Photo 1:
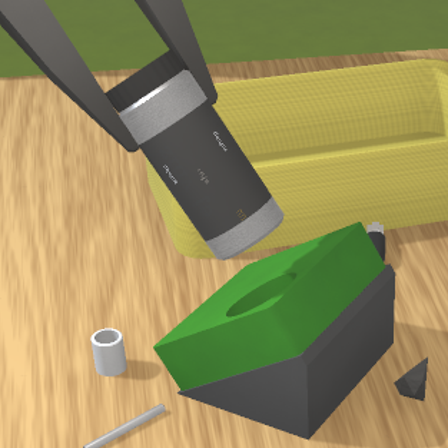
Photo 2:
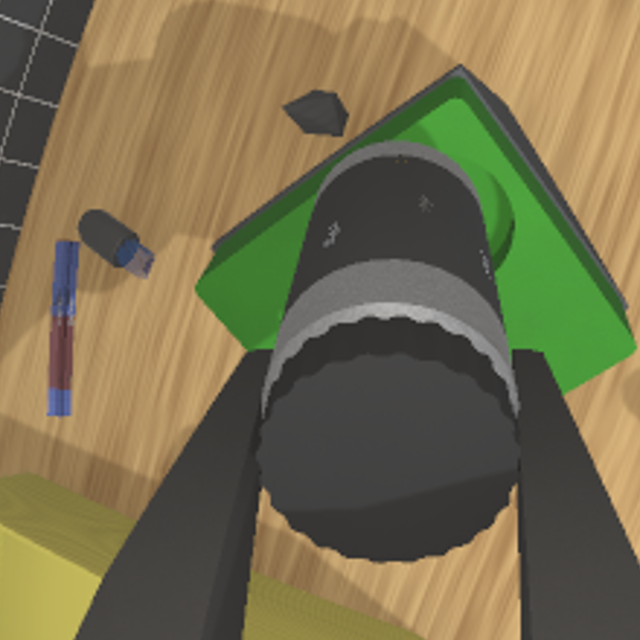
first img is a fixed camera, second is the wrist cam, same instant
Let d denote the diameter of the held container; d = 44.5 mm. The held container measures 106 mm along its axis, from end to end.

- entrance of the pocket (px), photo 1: (261, 294)
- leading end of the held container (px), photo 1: (252, 239)
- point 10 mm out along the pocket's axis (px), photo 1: (252, 279)
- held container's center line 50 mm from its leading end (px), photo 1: (199, 161)
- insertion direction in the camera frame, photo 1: [0.47, 0.81, 0.34]
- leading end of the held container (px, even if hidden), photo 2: (397, 219)
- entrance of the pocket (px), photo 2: (437, 226)
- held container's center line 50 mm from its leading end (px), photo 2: (394, 306)
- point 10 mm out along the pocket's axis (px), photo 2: (436, 239)
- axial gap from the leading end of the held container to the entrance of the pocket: 31.5 mm
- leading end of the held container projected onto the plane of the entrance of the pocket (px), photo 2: (405, 181)
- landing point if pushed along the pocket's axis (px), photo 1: (281, 287)
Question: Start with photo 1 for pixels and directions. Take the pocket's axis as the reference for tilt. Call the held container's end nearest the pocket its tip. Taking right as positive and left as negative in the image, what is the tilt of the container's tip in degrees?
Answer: 3°
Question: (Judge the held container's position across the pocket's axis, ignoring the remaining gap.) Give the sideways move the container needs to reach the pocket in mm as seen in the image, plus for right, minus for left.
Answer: -11.8 mm
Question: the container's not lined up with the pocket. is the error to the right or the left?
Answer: to the right
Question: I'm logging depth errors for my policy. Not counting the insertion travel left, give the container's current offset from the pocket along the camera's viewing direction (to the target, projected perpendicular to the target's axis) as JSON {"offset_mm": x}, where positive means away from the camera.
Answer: {"offset_mm": -12.5}
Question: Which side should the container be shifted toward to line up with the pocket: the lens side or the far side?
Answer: the far side
